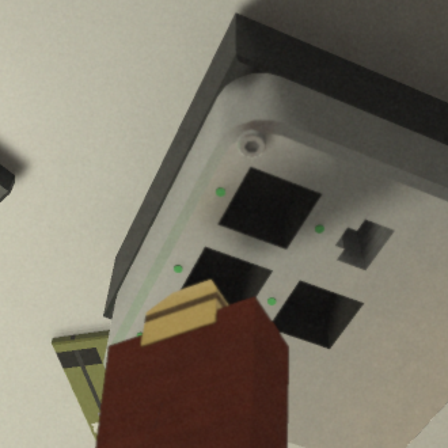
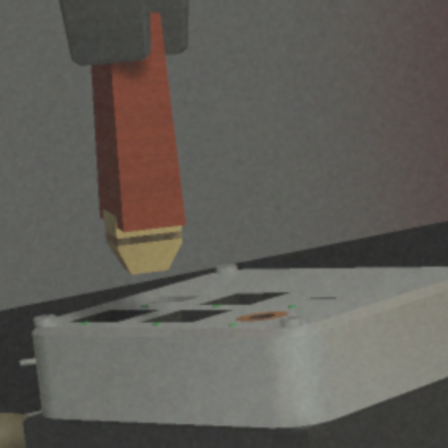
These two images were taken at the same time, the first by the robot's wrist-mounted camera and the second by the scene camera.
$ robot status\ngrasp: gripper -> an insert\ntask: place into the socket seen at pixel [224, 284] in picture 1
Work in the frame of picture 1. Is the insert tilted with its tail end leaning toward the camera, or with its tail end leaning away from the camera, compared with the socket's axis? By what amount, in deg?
1.9° away
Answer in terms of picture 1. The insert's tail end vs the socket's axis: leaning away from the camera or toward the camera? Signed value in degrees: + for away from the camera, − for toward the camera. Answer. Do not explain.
1.9
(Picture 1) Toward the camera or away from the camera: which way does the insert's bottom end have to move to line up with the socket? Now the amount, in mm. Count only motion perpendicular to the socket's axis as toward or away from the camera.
6.9 mm away
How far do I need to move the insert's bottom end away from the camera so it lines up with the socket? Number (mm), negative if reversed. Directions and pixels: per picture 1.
6.9
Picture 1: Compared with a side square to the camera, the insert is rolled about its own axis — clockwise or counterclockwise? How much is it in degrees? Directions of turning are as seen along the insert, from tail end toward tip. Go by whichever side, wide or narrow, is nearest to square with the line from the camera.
30.8° counterclockwise
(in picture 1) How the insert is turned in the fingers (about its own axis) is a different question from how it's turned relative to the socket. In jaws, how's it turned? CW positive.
-27.9°
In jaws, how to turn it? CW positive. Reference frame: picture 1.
+27.9°
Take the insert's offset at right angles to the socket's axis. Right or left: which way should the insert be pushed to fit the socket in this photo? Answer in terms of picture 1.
It should be pushed to the right.
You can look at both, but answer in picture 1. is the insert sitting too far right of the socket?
no
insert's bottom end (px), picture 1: [201, 300]
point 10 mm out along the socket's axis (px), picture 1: [223, 318]
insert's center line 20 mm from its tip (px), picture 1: [195, 387]
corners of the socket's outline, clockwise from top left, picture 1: [205, 246], [273, 270], [241, 319], [176, 297]
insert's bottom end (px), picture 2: [146, 269]
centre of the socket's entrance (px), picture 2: [186, 316]
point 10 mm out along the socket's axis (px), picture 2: [181, 273]
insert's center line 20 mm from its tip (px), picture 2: [138, 182]
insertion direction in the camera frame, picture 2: [0.12, 0.96, 0.24]
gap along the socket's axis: 12.1 mm
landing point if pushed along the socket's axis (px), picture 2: [152, 321]
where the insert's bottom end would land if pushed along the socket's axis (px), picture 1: [203, 259]
